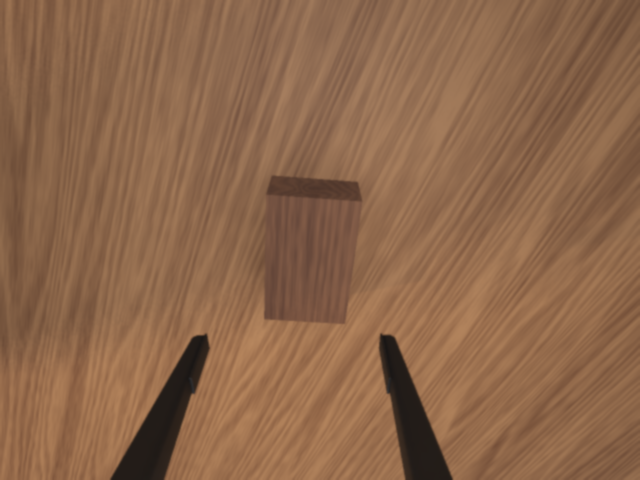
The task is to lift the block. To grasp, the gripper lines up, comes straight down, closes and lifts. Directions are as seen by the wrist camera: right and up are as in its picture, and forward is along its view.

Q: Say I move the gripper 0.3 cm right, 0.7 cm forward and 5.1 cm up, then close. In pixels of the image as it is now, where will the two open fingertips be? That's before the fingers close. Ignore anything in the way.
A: (221, 210) and (384, 209)

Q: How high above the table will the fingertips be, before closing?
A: 1.0 cm

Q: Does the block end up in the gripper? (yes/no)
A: yes

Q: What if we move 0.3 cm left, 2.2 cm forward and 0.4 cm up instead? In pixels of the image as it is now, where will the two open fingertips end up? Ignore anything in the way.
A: (215, 318) and (364, 318)

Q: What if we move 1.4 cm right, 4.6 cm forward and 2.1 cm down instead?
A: (261, 360) and (393, 360)

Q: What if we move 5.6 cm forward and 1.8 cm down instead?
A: (238, 348) and (363, 348)

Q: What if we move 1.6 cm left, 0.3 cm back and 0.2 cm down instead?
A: (164, 349) and (338, 348)

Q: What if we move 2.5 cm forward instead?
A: (223, 327) and (371, 327)

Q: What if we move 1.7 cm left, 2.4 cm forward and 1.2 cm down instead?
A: (186, 354) and (334, 354)

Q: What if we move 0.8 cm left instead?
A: (189, 340) and (359, 340)
